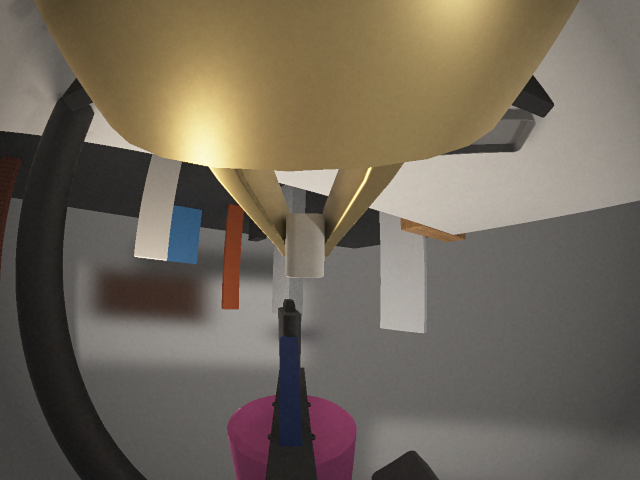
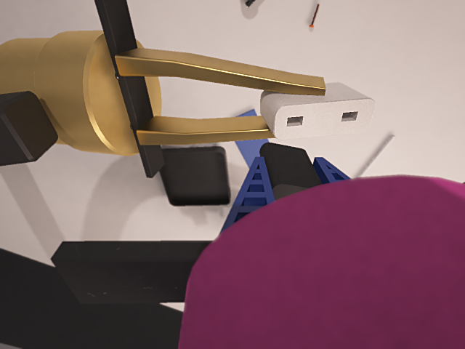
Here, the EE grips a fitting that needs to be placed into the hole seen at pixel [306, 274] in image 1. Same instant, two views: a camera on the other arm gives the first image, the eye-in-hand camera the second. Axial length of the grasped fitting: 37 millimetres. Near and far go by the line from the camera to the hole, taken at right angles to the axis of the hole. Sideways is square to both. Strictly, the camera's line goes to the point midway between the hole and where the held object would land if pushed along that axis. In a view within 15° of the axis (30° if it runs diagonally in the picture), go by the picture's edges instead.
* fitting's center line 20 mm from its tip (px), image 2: (289,170)
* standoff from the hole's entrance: 0.0111 m
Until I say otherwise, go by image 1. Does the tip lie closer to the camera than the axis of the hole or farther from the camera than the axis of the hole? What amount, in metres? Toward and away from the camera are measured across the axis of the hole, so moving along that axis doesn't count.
0.0098 m closer
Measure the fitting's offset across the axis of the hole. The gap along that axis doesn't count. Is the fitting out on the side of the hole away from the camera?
No
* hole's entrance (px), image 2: (294,121)
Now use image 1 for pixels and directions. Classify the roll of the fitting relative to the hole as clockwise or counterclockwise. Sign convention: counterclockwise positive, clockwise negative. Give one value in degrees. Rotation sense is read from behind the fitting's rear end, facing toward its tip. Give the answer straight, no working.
-14
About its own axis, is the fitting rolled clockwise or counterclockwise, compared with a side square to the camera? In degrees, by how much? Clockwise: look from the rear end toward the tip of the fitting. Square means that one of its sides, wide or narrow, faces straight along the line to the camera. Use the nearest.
Unclear from this view: somewhere between 18° clockwise and 11° counterclockwise. I'd look again from closer, or from another side.
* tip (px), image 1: (289,299)
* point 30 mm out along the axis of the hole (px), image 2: (319,149)
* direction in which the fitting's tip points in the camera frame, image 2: [-0.02, -0.58, 0.81]
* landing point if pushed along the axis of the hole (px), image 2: (274,137)
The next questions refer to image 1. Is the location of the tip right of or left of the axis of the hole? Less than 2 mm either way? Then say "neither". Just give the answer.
left
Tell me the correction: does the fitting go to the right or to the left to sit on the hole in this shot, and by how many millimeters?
To the right, 8.6 millimeters
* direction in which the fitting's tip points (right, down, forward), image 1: [0.01, -0.99, 0.11]
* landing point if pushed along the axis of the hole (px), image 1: (289,277)
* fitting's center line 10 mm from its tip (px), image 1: (289,319)
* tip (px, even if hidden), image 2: (280,147)
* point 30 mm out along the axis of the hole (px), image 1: (305,327)
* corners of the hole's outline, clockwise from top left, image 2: (287,117), (303,116), (302,125), (286,126)
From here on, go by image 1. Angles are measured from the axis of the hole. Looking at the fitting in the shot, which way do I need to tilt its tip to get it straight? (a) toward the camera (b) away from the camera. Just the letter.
a
